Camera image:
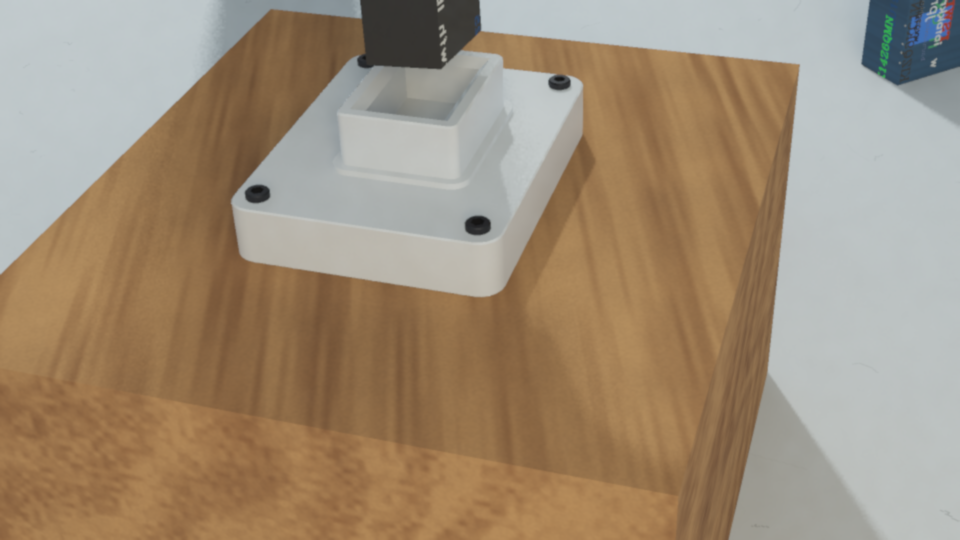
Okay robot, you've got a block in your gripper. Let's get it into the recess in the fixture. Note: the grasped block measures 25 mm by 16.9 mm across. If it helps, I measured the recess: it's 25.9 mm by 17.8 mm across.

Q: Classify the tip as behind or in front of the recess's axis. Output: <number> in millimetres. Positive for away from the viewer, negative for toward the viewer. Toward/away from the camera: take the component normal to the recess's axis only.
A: +0.6
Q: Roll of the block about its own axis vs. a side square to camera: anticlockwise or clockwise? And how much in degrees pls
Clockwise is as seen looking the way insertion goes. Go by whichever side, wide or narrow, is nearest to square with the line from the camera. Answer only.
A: 23° clockwise
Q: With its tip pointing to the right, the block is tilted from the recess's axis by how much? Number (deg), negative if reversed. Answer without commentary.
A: +1
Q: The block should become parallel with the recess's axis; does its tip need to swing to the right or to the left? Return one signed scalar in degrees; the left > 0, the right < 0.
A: +1
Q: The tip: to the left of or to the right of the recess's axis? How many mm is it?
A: 1.2 mm right
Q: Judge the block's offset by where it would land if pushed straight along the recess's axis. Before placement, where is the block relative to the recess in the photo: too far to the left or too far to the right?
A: It's too far to the right.
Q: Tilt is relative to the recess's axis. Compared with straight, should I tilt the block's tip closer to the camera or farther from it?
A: Farther from the camera.
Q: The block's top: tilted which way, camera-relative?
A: Away from the camera.
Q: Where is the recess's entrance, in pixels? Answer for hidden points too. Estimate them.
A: (422, 82)
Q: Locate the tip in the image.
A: (425, 48)
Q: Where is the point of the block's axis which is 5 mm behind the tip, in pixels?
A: (423, 25)
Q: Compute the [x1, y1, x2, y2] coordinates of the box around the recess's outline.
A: [362, 52, 478, 115]
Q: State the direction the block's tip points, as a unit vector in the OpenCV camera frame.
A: [0.07, 0.88, 0.46]
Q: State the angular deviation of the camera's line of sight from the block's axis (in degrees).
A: 71
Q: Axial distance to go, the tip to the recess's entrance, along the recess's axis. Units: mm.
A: 7.9 mm
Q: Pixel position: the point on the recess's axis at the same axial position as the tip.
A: (419, 49)
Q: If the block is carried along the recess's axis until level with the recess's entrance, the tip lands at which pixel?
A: (427, 81)
